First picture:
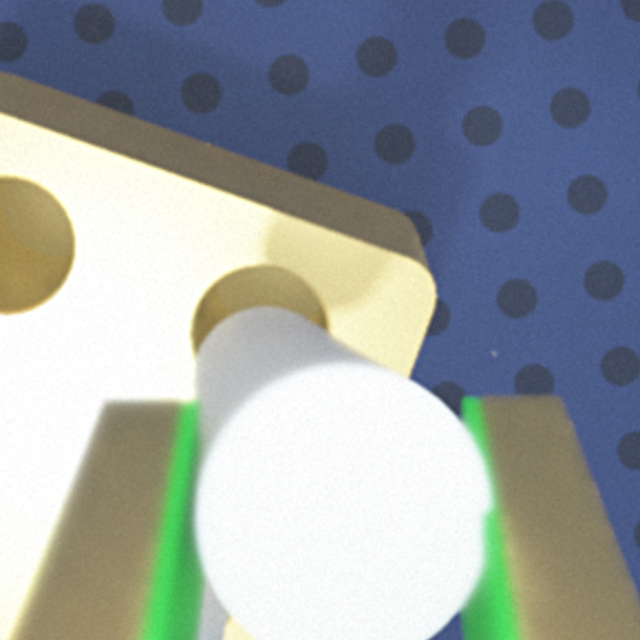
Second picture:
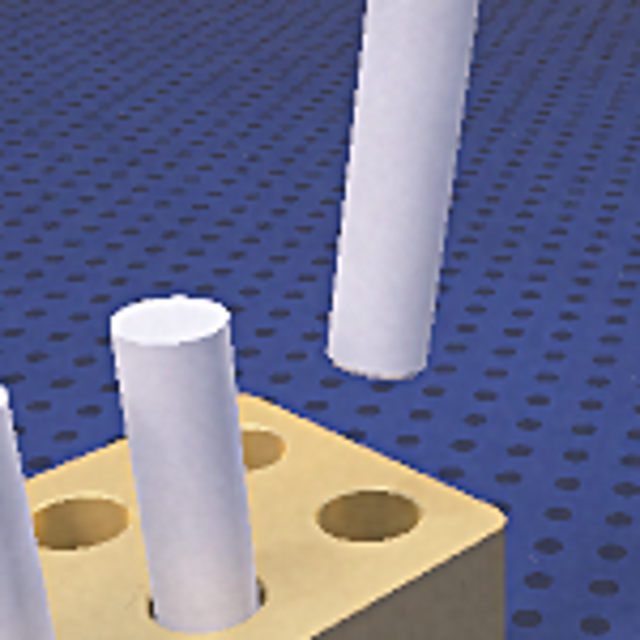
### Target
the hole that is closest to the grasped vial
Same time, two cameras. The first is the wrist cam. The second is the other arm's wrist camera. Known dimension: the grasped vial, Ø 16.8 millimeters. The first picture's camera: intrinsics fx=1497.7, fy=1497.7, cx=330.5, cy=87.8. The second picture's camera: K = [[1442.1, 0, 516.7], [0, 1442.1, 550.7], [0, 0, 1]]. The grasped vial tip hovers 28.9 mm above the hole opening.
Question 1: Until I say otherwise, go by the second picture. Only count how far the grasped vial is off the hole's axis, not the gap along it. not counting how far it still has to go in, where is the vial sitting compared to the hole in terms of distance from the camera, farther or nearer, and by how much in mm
farther, 0.8 mm
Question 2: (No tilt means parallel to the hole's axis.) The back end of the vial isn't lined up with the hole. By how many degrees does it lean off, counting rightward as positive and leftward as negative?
+10°
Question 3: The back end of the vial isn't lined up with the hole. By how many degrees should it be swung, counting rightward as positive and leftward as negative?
-10°
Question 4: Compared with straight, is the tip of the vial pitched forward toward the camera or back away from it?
The tip is pitched forward toward the camera.
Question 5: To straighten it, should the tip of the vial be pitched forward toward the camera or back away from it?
The tip should be pitched back away from the camera.
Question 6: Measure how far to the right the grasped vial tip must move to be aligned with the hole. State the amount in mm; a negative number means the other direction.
-2.6
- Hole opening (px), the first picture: (260, 335)
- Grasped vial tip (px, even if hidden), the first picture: (264, 379)
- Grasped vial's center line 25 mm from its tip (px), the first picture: (277, 401)
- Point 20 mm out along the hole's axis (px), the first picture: (252, 375)
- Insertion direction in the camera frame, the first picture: [0.00, -0.08, 1.00]
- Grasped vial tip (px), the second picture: (376, 363)
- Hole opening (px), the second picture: (369, 513)
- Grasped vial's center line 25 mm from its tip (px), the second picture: (395, 217)
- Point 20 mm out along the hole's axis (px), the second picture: (363, 413)
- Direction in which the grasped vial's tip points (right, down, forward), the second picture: [-0.16, 0.90, 0.41]
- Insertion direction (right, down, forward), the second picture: [-0.01, 0.84, 0.54]
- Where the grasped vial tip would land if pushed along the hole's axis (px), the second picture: (383, 510)
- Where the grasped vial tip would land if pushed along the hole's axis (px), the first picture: (274, 321)
